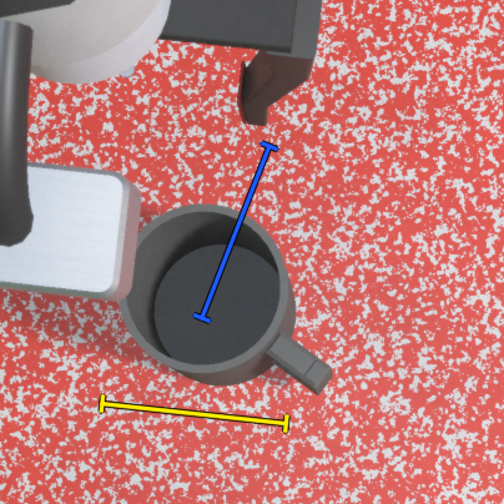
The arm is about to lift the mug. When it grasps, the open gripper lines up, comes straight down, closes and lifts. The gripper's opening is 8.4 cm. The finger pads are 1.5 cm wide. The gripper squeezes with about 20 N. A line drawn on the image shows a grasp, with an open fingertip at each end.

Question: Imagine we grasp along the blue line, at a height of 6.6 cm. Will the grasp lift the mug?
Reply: Yes.
